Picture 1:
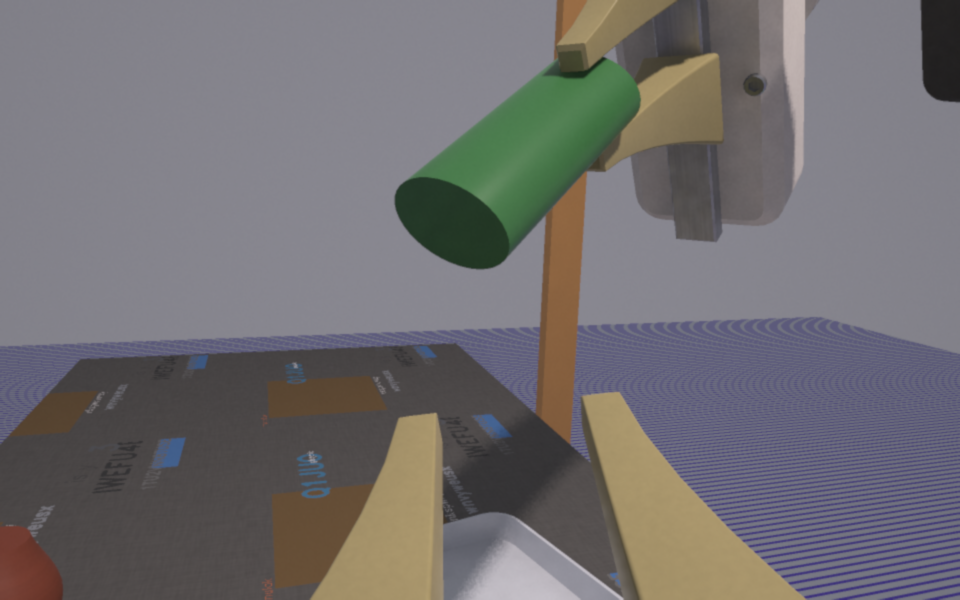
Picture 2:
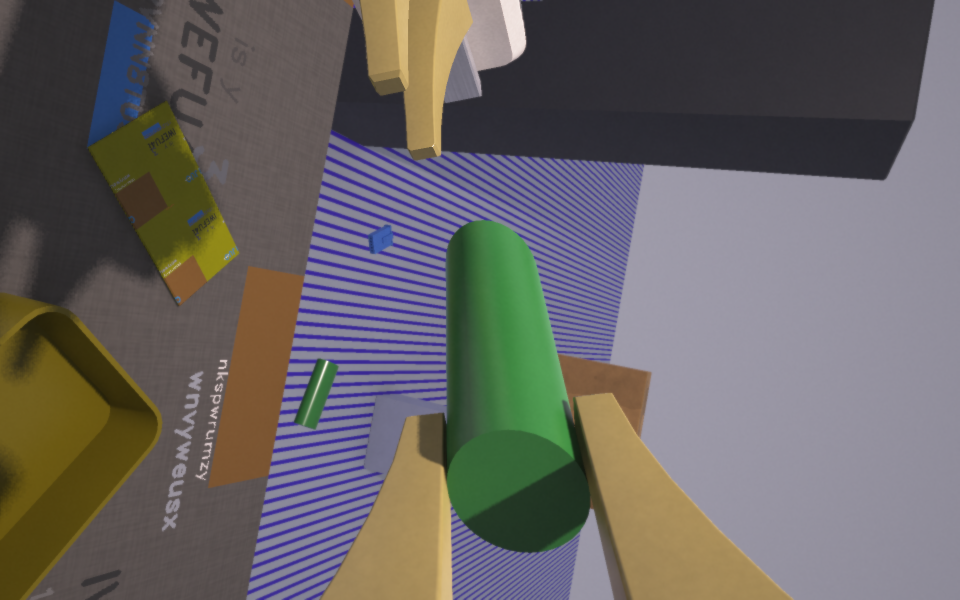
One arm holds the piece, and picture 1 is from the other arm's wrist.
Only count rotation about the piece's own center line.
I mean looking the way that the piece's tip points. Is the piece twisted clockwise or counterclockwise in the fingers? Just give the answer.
Counterclockwise
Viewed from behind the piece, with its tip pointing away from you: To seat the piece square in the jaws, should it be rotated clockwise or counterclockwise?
Clockwise
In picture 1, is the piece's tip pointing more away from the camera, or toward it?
Toward
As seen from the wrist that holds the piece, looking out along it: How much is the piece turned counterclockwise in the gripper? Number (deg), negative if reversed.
17.3
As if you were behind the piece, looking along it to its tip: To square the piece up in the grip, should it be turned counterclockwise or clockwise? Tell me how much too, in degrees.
17.3° clockwise
